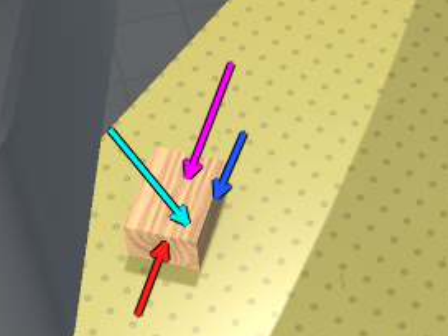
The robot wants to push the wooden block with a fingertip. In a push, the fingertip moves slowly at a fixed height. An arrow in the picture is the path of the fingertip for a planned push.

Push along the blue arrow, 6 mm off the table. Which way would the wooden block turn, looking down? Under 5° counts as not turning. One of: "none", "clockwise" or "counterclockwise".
clockwise
